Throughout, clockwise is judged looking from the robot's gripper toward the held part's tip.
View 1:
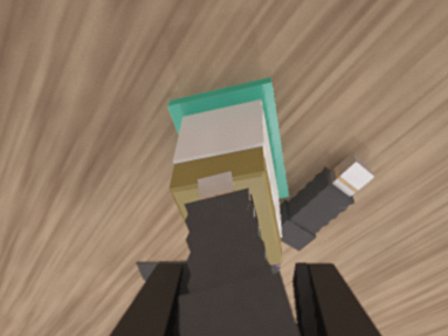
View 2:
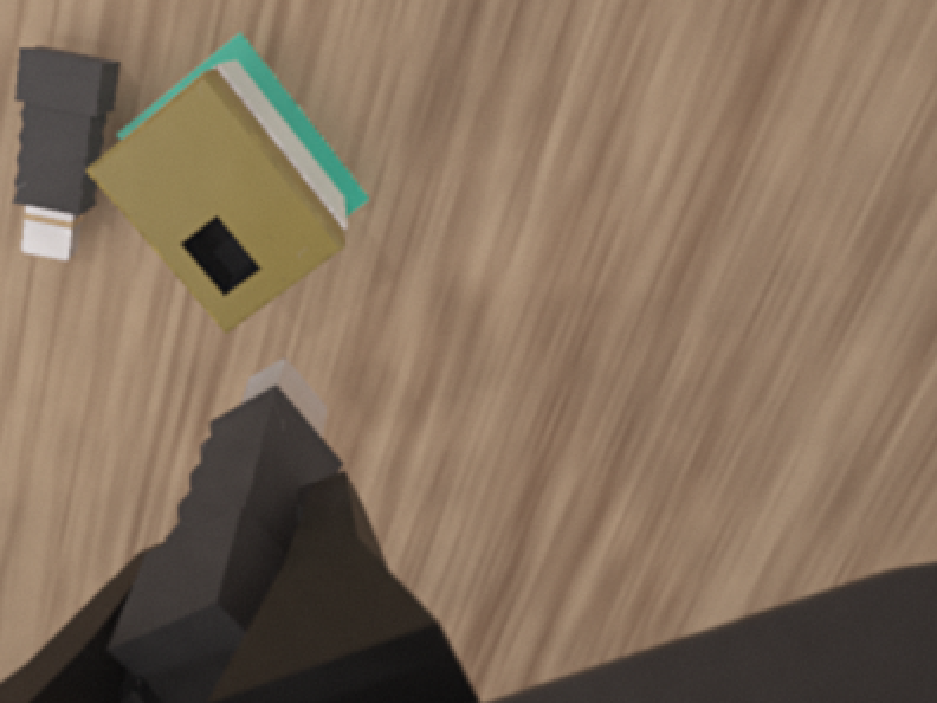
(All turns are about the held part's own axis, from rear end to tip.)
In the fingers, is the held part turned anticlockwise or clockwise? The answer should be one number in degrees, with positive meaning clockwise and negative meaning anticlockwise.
-11
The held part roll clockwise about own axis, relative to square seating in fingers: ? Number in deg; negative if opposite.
-11
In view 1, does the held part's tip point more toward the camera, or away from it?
Away
